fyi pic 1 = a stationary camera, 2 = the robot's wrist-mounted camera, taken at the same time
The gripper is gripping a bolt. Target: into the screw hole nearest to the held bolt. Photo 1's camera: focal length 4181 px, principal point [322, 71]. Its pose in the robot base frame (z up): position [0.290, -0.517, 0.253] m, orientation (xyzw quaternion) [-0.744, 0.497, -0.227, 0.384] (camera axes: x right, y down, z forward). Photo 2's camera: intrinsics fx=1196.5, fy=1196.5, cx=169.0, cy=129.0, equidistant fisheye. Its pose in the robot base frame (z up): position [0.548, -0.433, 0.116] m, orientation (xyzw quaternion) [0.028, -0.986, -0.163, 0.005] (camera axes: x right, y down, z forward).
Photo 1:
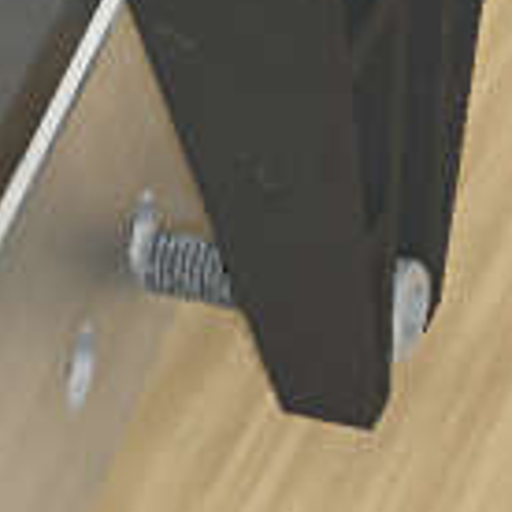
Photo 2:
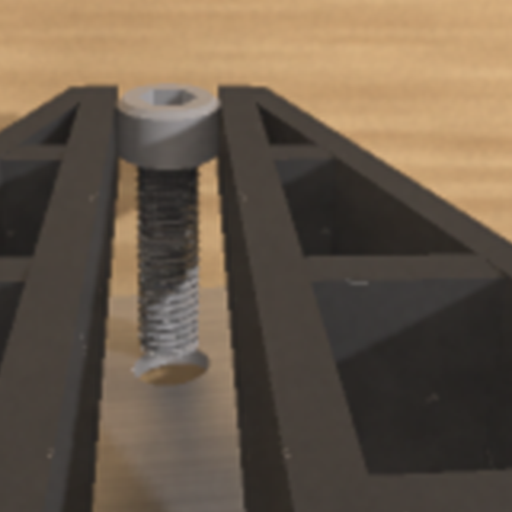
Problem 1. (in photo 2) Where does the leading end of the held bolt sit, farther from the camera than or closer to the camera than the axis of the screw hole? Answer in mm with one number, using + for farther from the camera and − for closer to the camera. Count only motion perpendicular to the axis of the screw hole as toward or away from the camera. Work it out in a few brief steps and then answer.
Photo 2: tip at [168, 344], screw hole at [171, 365]
Photo 1: tip at [150, 260], screw hole at [142, 231]
Let g be the gap along the axis, d the offset away from photo 2's camera, and s the offset to the right in photo 2
s ≈ -0.1 mm
In photo 2 it looks 2.1 mm out along the axis: 0.87 g + 0.5 d = 2.1
In photo 1 it looks 2.5 mm across the axis (down is positive): 0.72 d + 0.69 s = 2.5
Solving: g = 0.4 mm, d = 3.6 mm
Answer: +3.6

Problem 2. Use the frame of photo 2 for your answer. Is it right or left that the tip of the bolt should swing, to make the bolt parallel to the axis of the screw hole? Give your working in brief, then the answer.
Tip at [168, 344]
20 mm back along its center line: [168, 150]
If it were straight, that would be at [145, 151]
The difference has a component of 22.4 px right
At about 11.05 px/mm, that's 22.4 / 11.05 = 2.0 mm
Its back end leans asin(2.0 / 20) = 6° that way, so its tip points left
Answer: right
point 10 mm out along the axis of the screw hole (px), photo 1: [250, 245]
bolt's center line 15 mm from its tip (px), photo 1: [306, 292]
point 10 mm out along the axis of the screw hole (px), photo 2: [160, 271]
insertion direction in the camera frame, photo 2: [0.10, 0.94, 0.32]
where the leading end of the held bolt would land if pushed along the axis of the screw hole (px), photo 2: [168, 348]
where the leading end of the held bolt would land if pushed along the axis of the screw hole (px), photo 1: [146, 259]

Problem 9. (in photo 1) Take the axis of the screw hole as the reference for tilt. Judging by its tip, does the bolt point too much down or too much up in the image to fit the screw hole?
up

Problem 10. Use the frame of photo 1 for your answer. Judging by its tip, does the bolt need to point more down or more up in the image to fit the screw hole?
down
